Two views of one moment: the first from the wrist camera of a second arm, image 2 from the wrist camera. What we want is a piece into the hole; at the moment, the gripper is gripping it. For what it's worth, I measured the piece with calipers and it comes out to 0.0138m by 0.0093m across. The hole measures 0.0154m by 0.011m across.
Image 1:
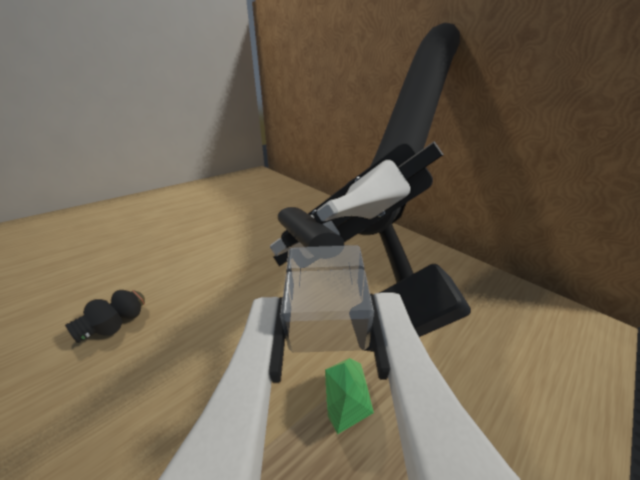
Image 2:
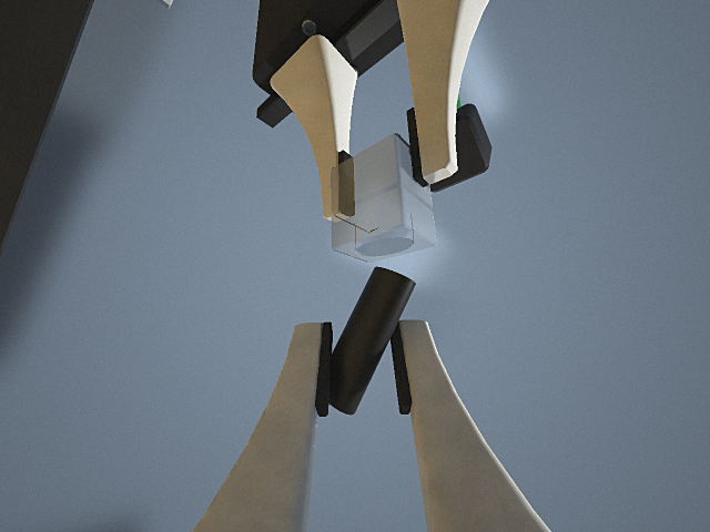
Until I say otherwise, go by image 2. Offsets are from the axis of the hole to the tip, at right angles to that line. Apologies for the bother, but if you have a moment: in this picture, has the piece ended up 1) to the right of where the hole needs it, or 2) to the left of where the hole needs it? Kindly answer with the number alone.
1
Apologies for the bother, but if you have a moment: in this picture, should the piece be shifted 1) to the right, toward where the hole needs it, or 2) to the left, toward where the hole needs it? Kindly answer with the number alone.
2
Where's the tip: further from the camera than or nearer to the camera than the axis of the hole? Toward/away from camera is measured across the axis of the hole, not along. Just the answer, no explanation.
Further
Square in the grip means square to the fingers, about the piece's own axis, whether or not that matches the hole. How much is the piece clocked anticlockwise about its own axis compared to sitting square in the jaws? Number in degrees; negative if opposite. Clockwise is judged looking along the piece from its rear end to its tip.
-27
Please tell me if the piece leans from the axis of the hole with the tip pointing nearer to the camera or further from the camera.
Nearer
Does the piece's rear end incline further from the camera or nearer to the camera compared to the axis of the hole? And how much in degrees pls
5° further
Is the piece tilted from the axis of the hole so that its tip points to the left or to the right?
Right
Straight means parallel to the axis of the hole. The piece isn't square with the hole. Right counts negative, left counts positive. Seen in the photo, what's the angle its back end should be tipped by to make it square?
-29°
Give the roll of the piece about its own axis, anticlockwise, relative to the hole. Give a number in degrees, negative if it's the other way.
22
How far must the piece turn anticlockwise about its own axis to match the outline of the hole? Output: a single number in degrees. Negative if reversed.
-22
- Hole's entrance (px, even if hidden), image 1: [324, 265]
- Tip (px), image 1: [327, 246]
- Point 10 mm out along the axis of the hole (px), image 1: [324, 245]
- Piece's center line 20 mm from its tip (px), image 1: [302, 226]
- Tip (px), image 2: [394, 275]
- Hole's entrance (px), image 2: [383, 247]
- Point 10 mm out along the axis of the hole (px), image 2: [386, 287]
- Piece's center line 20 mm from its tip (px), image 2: [357, 352]
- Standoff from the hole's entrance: 7 mm
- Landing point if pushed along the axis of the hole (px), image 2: [392, 249]
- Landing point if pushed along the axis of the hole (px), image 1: [328, 260]
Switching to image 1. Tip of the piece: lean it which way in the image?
Left
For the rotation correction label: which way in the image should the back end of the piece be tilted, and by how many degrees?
Right, 27°
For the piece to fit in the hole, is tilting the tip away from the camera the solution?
Yes
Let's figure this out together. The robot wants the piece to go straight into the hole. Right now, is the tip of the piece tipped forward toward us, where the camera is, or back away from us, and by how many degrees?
Forward toward us, 12 degrees.
